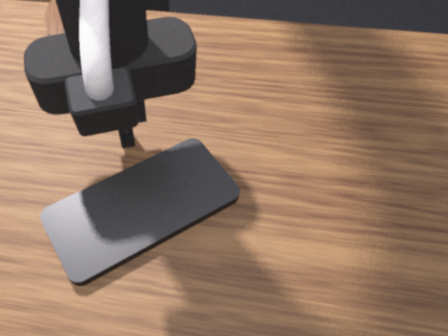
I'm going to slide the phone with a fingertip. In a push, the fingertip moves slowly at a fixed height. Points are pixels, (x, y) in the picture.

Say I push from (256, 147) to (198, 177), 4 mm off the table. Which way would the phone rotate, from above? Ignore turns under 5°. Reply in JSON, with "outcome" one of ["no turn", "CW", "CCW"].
{"outcome": "no turn"}
